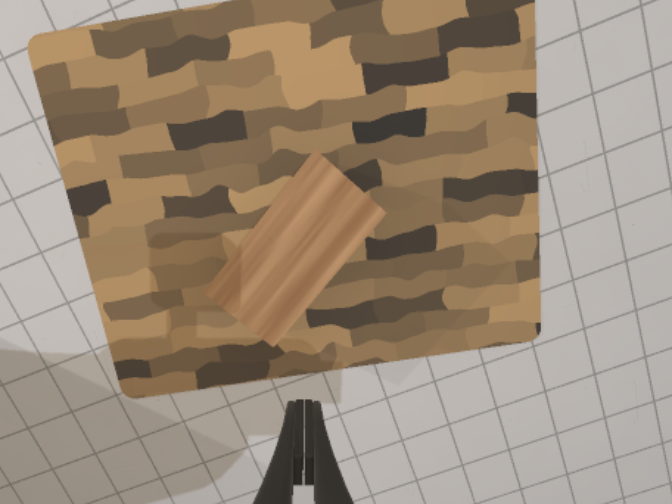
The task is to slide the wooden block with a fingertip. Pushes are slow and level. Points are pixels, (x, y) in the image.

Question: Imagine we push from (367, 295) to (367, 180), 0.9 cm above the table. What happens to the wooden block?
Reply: It slides, and turns counterclockwise by about 20° (seen from above).
